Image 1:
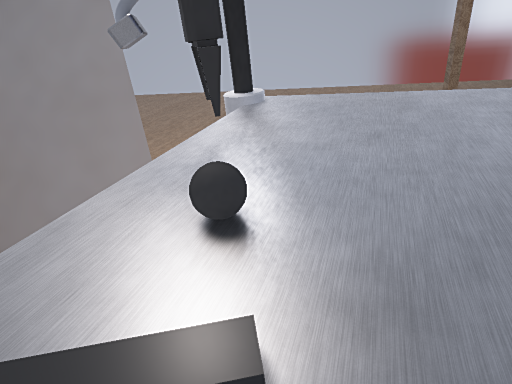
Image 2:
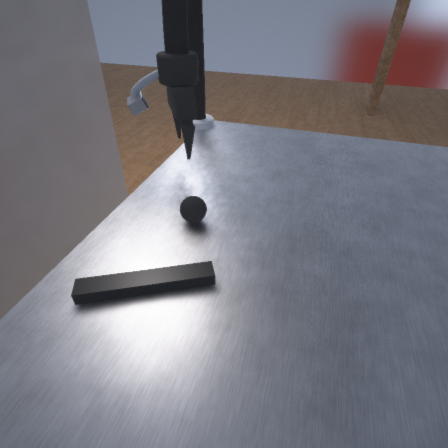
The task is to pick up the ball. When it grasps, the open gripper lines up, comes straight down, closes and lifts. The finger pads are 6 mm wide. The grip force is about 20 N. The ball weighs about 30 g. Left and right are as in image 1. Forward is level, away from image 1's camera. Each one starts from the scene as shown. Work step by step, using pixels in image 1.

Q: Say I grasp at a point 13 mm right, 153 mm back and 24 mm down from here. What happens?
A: Open fingertips: (204, 149) and (216, 193)
Their height above the table: 27 mm
Way in: a finger hits the ball at (215, 174).
Answer: A finger hits the ball on the way in.

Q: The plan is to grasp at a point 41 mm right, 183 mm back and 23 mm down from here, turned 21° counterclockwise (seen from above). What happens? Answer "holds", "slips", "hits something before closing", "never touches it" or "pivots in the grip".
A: Open fingertips: (209, 161) and (279, 201)
Their height above the table: 28 mm
Way in: clear.
The fingers overlap it by 11 mm from their tips.
They meet a corner or a slope.
That's too steep for friction to hold.
Answer: slips

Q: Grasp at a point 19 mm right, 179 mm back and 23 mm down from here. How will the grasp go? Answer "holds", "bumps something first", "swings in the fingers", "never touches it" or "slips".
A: Open fingertips: (206, 156) and (220, 208)
Their height above the table: 28 mm
Way in: clear.
The fingers overlap it by 18 mm from their tips.
Width at the pads: 43 mm
Once gripped, the pads press on it about 10° from head-on.
Weight: about 30 g
Center of mass: (218, 190), 2 mm horizontally from the middle of where it's gripped
The pads can hold that.
Answer: holds

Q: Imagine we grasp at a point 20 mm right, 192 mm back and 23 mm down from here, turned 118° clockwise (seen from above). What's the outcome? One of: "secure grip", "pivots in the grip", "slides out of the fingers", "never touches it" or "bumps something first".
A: Open fingertips: (152, 182) and (278, 186)
Their height above the table: 28 mm
Way in: clear.
The fingers overlap it by 18 mm from their tips.
Width at the pads: 44 mm
Once gripped, the pads press on it about 10° from head-on.
Weight: about 30 g
Center of mass: (218, 190), 0 mm horizontally from the middle of where it's gripped
The pads can hold that.
Answer: secure grip

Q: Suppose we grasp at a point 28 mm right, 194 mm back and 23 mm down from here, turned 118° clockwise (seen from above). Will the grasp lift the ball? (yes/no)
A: Open fingertips: (161, 183) and (290, 187)
Their height above the table: 27 mm
Way in: clear.
The fingers overlap it by 19 mm from their tips.
Width at the pads: 44 mm
Once gripped, the pads press on it about 10° from head-on.
Weight: about 30 g
Center of mass: (218, 190), 1 mm horizontally from the middle of where it's gripped
The pads can hold that.
Answer: yes

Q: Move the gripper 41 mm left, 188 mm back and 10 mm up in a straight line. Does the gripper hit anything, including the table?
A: Path of the gripper's tip: (212, 106) to (127, 150)
Height above the table: 51 mm to 60 mm
Nothing is in the way.
Answer: No.

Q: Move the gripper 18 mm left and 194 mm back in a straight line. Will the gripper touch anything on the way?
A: Path of the gripper's tip: (212, 106) to (156, 163)
Height above the table: 51 mm to 51 mm
Nothing is in the way.
Answer: No

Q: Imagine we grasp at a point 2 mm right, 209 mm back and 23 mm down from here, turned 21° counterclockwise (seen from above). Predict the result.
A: Open fingertips: (161, 176) and (219, 227)
Their height above the table: 27 mm
Way in: clear.
Between the pads: nothing. They close 2 mm to the side of it.
Answer: The fingers miss it, and close on air.
